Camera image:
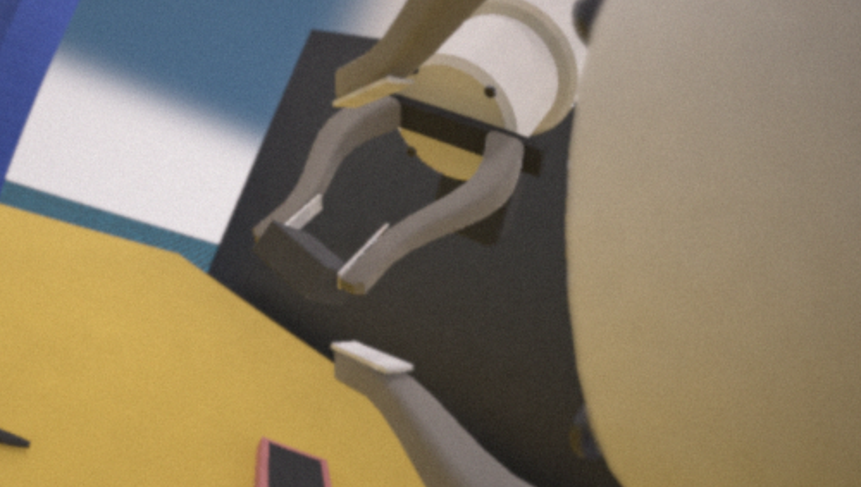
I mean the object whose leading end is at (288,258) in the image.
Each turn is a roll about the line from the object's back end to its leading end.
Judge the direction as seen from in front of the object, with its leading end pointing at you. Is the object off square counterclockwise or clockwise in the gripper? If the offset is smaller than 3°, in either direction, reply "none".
Clockwise
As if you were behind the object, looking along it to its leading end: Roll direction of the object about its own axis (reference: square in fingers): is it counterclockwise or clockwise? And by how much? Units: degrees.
Counterclockwise, 12°
